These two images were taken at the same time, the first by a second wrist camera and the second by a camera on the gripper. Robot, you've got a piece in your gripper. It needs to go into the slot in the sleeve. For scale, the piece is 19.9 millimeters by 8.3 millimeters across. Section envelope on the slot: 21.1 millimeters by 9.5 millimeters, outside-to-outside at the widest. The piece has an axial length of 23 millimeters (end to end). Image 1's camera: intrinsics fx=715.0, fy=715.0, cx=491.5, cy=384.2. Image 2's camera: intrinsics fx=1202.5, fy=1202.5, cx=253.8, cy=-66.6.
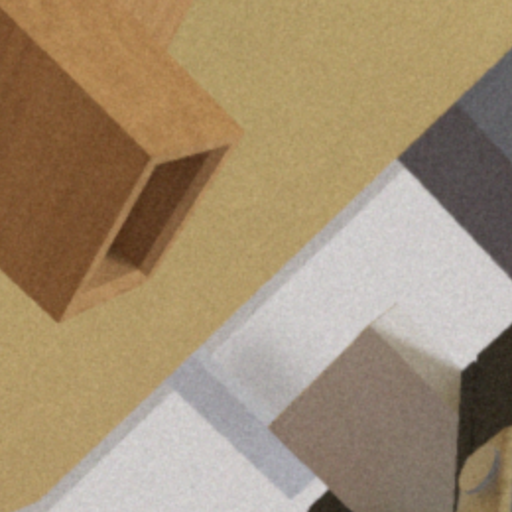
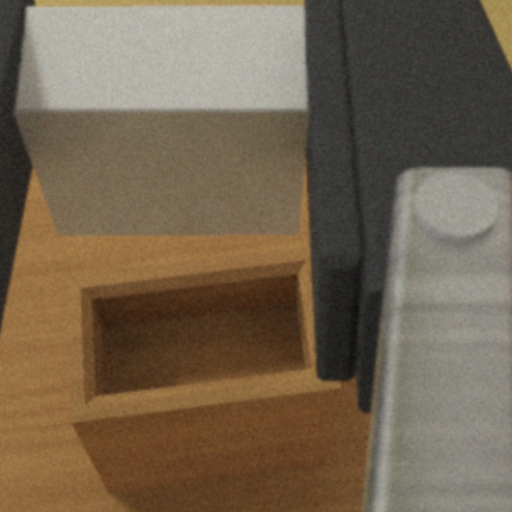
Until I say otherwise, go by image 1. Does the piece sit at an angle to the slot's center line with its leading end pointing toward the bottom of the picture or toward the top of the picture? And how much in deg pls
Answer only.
up, 1 degree

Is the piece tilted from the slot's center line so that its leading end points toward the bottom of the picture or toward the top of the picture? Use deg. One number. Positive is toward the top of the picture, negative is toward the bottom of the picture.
1

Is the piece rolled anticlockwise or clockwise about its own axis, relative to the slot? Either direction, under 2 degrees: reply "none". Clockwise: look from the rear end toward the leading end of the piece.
clockwise

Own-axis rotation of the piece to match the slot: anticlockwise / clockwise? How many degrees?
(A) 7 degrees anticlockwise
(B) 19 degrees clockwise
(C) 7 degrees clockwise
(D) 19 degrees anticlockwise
A

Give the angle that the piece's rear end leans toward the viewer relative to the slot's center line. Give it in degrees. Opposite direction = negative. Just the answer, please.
0

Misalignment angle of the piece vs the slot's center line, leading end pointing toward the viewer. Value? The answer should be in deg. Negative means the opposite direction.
0

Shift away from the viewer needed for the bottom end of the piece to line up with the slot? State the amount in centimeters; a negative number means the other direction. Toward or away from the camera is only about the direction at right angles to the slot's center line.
-0.34

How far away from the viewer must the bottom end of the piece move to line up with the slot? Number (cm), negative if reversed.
-0.34
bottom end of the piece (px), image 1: (331, 365)
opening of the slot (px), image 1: (150, 229)
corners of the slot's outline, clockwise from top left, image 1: (159, 170), (221, 151), (144, 275), (82, 303)
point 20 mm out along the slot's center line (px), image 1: (285, 361)
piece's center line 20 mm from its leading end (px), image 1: (448, 483)
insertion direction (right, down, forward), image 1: [-0.69, -0.71, -0.13]
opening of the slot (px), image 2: (199, 330)
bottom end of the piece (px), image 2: (180, 188)
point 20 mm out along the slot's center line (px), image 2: (189, 258)
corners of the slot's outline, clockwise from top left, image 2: (90, 296), (298, 270), (312, 365), (94, 393)
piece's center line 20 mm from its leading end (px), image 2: (166, 76)
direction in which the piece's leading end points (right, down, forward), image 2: [0.00, 0.57, 0.82]
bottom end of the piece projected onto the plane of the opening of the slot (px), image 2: (193, 283)
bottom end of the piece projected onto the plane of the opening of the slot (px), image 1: (181, 217)
